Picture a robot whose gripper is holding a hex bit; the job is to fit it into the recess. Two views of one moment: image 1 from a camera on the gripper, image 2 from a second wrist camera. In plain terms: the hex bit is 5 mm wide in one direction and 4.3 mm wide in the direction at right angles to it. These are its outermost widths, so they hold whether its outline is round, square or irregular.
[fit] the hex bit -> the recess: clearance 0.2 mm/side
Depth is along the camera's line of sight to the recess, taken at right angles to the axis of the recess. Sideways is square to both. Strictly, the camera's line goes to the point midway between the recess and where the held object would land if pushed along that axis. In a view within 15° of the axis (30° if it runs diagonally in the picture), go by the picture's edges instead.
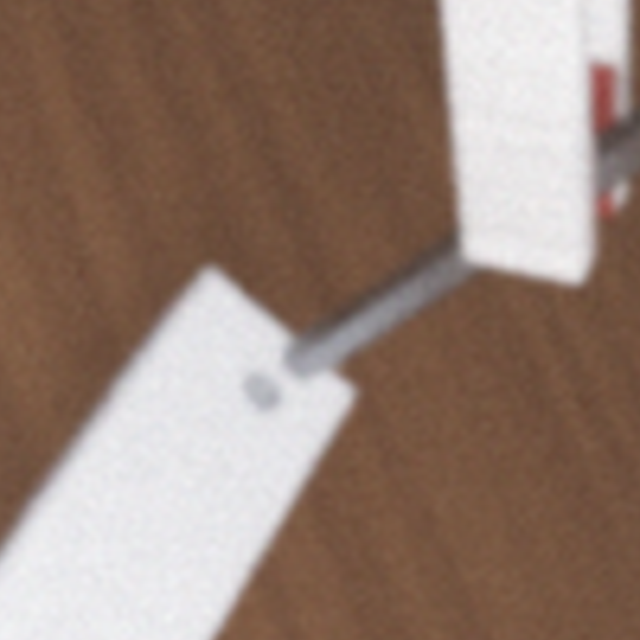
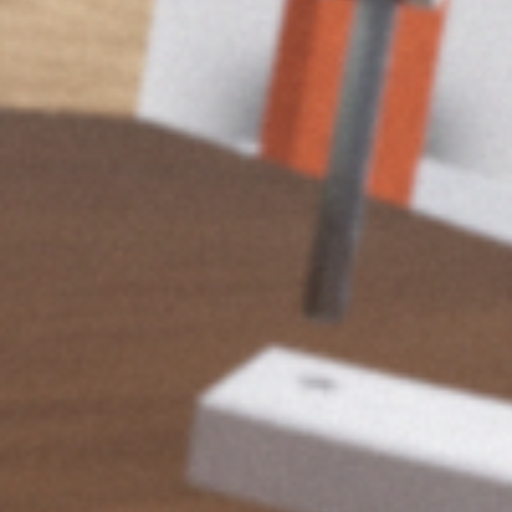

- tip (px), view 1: (298, 363)
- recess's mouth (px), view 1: (263, 392)
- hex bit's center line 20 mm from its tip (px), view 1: (409, 289)
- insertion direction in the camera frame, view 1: [-0.64, 0.29, 0.71]
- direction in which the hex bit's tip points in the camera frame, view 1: [-0.67, 0.28, 0.69]
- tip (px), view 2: (322, 318)
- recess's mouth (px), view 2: (315, 382)
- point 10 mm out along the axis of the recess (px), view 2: (330, 296)
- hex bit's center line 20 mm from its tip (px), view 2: (353, 138)
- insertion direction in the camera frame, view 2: [-0.18, 0.97, 0.14]
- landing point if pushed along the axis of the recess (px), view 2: (311, 381)
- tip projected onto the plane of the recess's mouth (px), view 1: (265, 388)
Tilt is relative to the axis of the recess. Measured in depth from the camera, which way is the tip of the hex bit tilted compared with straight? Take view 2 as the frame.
Toward the camera
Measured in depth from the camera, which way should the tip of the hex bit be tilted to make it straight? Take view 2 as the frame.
Away from the camera
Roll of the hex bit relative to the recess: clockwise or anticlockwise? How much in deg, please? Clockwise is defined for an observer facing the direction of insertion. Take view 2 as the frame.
Can't tell exactly from this view: somewhere between 20° clockwise and 15° anticlockwise. A closer look or another angle would help.
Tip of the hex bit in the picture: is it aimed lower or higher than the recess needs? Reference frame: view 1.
higher
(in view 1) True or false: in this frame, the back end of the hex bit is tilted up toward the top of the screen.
False
